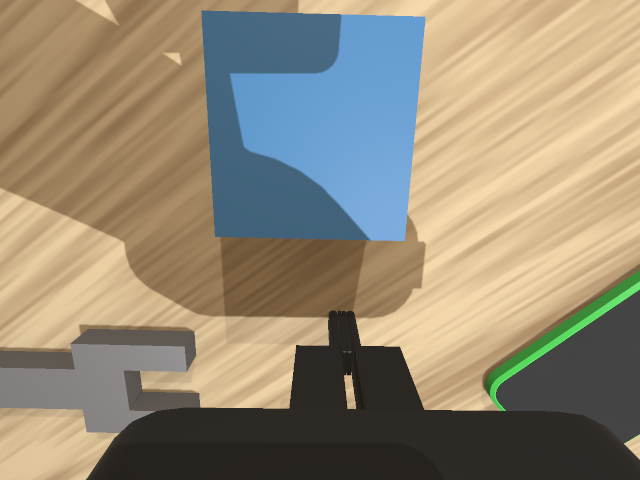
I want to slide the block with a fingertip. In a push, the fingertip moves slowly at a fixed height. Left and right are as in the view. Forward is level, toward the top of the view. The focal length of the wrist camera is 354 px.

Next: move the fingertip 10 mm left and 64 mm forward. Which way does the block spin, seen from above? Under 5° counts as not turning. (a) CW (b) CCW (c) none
c
